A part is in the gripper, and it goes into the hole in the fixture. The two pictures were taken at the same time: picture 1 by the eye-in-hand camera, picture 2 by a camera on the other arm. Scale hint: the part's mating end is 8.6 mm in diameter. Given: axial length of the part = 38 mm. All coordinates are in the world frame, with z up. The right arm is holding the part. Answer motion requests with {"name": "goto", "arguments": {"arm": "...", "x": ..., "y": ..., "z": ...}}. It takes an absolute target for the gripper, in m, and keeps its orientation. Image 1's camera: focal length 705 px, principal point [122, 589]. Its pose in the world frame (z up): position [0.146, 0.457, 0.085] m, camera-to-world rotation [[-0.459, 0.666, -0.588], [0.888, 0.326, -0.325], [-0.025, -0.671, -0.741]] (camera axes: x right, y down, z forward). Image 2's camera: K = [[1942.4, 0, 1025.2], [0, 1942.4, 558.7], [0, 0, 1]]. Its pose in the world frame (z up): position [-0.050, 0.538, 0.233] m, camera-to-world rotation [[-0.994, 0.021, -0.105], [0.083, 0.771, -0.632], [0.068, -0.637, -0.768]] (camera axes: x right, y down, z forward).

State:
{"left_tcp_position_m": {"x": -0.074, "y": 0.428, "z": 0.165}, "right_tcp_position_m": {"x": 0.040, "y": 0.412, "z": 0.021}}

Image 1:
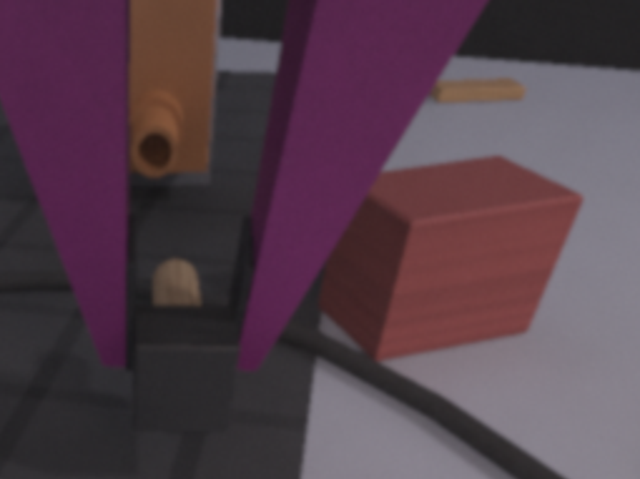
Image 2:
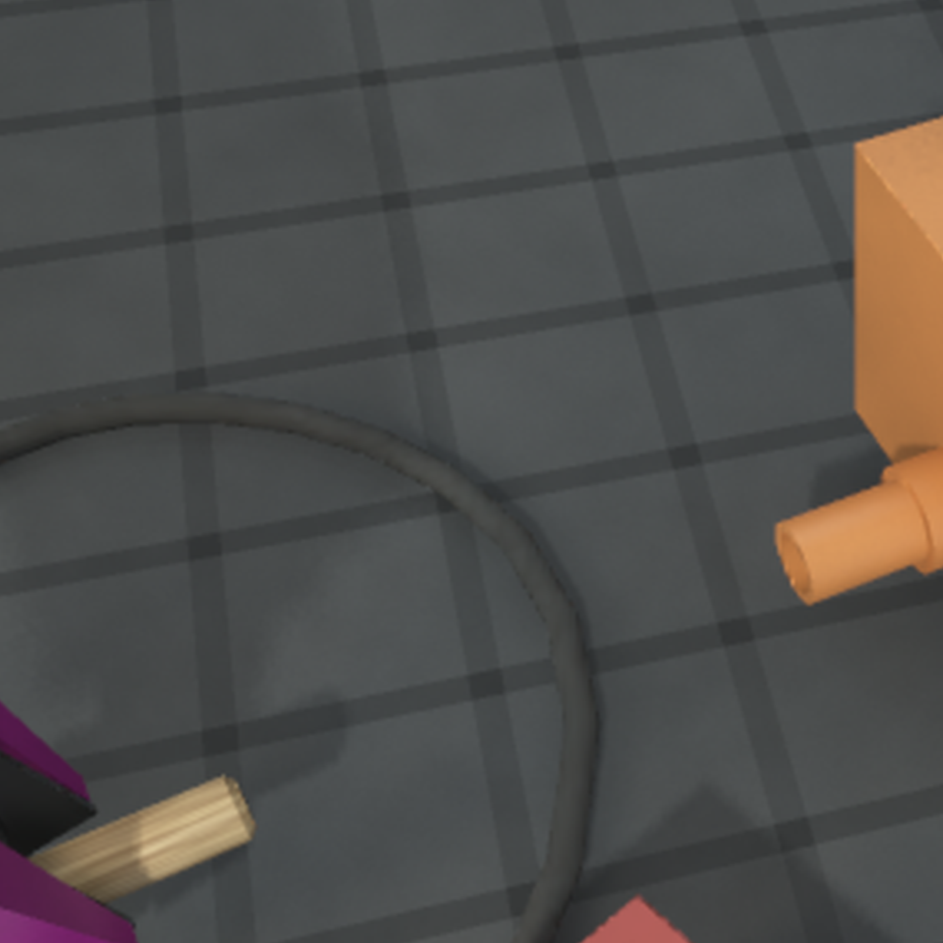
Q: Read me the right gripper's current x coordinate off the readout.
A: 0.040 m
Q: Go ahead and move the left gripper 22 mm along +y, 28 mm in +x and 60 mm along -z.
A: {"name": "goto", "arguments": {"arm": "left", "x": -0.046, "y": 0.450, "z": 0.105}}
